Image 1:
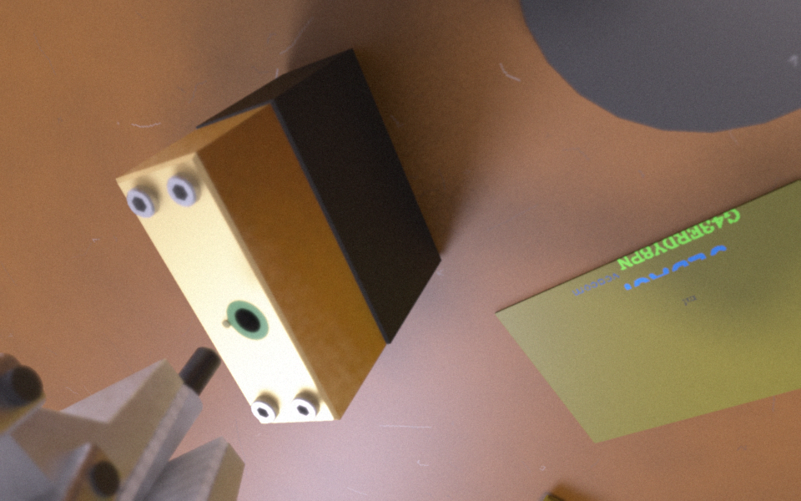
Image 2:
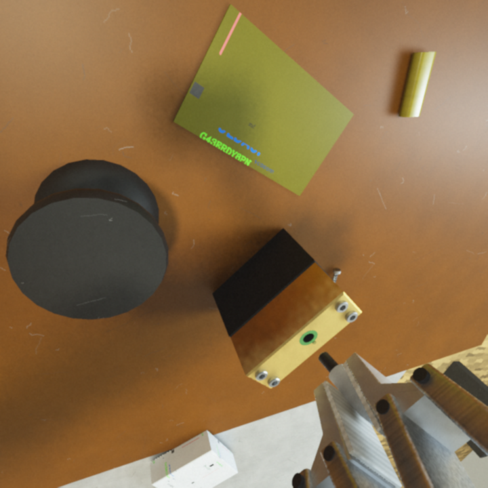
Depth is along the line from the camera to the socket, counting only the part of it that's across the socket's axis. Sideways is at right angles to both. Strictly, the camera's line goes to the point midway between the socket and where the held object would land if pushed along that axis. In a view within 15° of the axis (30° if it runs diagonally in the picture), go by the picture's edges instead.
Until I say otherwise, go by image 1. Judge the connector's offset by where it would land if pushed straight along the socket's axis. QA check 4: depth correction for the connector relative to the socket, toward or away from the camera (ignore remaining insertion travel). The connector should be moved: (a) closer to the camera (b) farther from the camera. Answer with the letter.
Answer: a
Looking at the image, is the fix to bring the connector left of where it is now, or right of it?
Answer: The fix is to bring it right.
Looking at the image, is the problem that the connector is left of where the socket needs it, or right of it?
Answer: It's left of it.
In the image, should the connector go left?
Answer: No
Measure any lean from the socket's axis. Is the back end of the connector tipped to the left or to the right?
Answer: right
